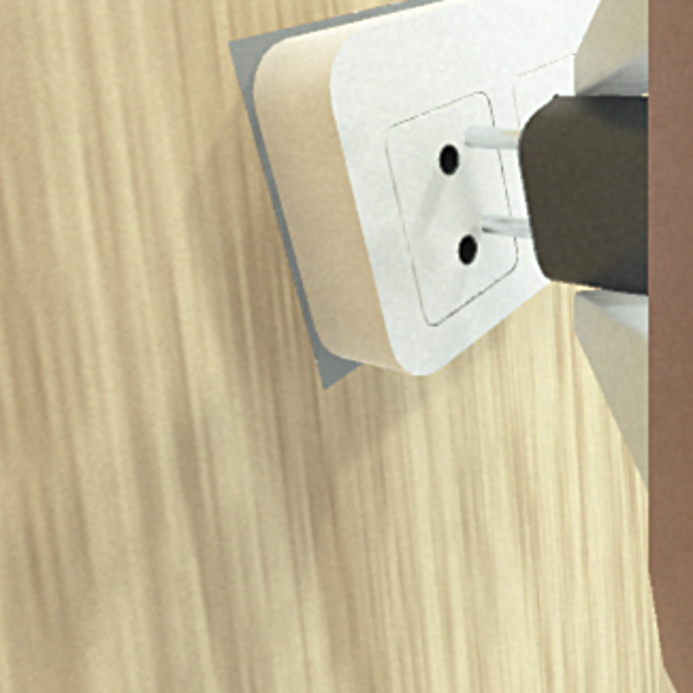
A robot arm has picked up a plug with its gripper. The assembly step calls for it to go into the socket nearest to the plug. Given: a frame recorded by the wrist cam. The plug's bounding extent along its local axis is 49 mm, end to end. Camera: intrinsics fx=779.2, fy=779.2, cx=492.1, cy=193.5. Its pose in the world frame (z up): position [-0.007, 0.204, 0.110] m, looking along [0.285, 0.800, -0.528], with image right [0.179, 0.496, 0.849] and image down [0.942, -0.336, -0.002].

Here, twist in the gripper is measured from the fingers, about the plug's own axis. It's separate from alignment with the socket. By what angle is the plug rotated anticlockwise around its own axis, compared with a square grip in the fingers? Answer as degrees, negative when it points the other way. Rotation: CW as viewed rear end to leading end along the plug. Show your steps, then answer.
Across its leading end, its midline runs from (466, 126) to (487, 232)
Square in the fingers, that would run from (481, 122) to (473, 239)
So it's rolled about 26° anticlockwise
Answer: 26
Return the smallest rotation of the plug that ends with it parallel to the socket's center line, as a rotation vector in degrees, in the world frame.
[3, -4, 0]
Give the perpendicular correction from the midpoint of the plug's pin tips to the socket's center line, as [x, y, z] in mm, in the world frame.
[3.8, -4.0, -0.4]
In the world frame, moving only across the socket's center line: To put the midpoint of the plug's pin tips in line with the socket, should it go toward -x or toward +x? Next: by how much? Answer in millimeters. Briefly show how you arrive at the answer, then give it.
Move toward the bottom of the picture ≈ 5.0 mm, along [0.93, -0.36, -0.04]
Move further from the camera ≈ -2.4 mm, along [0.36, 0.93, 0.10]
x: 5.0 × 0.93 + -2.4 × 0.36 = 3.8 mm
Answer: 3.8 mm +x
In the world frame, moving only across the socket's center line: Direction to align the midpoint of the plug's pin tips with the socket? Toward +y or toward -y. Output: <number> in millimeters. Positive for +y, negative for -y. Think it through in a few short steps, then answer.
Move toward the bottom of the picture ≈ 5.0 mm, along [0.93, -0.36, -0.04]
Move further from the camera ≈ -2.4 mm, along [0.36, 0.93, 0.10]
y: 5.0 × -0.36 + -2.4 × 0.93 = -4.0 mm
Answer: -4.0
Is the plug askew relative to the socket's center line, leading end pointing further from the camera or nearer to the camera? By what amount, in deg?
4° nearer
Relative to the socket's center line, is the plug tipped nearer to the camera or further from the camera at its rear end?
Further
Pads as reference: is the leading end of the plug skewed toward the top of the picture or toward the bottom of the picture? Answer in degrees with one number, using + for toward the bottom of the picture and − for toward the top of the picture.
-5
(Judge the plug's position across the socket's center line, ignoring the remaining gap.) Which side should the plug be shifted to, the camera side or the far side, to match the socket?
The camera side, 2.4 mm.
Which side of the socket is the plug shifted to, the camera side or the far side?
The far side, 2.4 mm.
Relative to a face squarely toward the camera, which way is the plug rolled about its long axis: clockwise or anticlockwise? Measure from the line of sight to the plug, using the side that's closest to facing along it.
Anticlockwise
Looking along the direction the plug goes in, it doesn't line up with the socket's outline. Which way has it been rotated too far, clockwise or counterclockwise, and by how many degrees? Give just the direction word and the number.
counterclockwise 6
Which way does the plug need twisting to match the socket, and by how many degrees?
Clockwise, 6°
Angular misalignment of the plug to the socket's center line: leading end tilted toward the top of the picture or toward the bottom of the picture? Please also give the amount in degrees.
3° up
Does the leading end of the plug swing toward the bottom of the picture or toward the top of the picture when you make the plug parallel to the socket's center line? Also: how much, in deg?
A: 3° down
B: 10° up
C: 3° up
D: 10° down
A
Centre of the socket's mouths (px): (458, 205)
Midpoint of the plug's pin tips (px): (477, 181)
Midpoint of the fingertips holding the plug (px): (605, 194)
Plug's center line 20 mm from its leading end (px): (566, 189)
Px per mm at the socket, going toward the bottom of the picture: 5.1
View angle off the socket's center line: 50°
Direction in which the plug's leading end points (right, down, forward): [-0.83, -0.09, 0.55]
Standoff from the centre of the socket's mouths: 2.5 mm
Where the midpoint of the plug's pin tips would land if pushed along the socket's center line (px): (467, 180)
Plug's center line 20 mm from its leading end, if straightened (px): (562, 183)
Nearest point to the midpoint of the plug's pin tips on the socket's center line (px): (468, 206)
